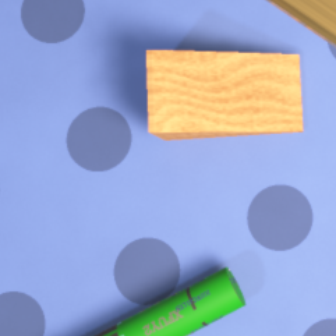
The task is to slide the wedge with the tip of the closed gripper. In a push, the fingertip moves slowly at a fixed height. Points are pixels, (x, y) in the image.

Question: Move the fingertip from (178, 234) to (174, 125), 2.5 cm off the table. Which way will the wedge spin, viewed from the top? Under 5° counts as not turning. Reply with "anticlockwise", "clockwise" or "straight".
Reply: clockwise
